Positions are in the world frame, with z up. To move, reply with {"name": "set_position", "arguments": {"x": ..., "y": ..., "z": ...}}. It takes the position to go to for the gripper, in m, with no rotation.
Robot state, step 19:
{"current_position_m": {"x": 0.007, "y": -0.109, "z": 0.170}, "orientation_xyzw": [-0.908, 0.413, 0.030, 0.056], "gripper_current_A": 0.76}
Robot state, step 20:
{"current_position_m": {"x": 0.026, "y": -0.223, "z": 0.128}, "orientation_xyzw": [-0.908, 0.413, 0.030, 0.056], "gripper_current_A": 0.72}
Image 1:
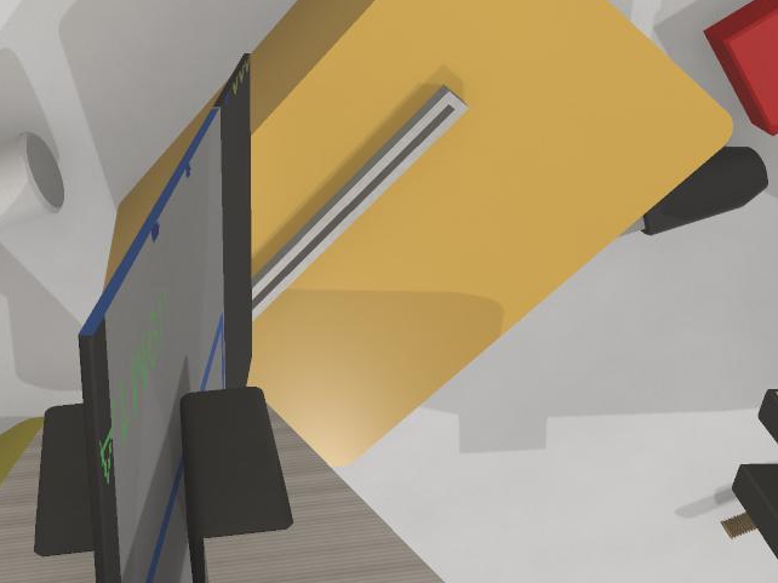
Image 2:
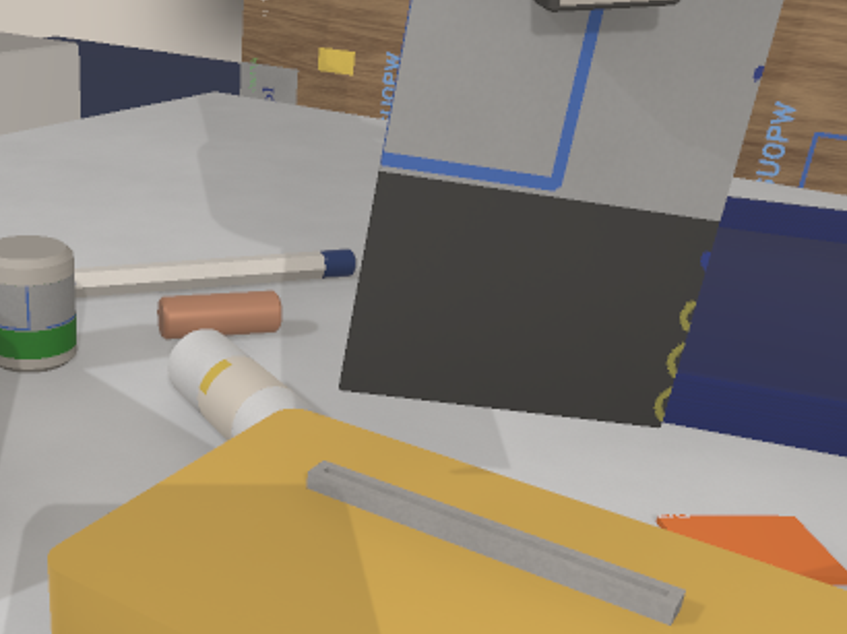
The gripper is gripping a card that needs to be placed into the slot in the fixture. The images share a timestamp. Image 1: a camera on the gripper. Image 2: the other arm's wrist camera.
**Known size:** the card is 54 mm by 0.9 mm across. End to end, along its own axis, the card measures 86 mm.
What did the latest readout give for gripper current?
0.72 A

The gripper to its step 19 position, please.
{"name": "set_position", "arguments": {"x": 0.007, "y": -0.109, "z": 0.170}}

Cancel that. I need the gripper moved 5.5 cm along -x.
{"name": "set_position", "arguments": {"x": -0.029, "y": -0.223, "z": 0.128}}

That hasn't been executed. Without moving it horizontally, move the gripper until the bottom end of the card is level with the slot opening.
{"name": "set_position", "arguments": {"x": 0.026, "y": -0.223, "z": 0.117}}
